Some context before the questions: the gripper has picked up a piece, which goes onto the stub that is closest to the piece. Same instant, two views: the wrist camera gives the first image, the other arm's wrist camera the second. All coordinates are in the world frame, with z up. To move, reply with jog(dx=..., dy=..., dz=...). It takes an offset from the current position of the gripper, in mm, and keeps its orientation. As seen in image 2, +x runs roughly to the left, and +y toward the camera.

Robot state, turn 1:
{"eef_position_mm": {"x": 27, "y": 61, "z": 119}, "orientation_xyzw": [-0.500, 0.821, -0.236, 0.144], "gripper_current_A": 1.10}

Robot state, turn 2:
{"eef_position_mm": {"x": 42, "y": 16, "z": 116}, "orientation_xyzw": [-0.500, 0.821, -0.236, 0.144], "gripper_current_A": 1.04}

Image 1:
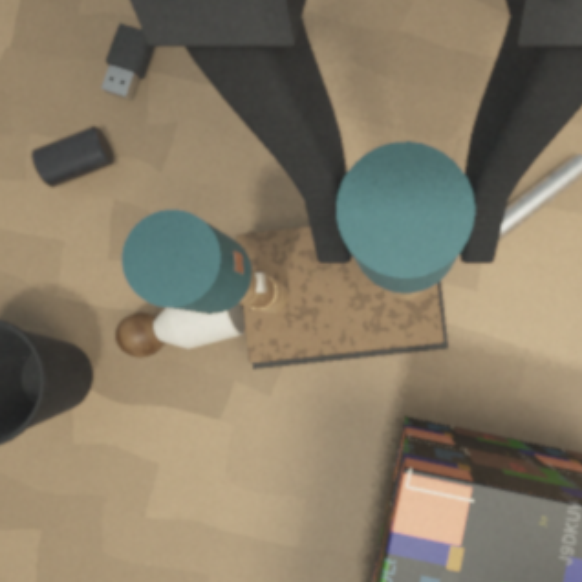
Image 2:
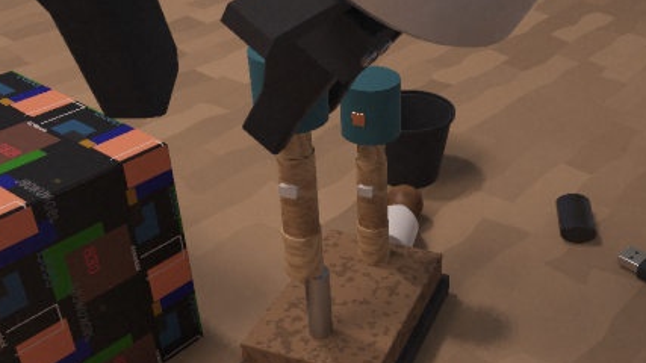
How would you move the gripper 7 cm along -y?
jog(dx=0, dy=-70, dz=0)
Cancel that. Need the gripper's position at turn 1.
{"x": 27, "y": 61, "z": 119}
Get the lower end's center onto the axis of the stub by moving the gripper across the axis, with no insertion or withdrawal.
jog(dx=-4, dy=0, dz=0)
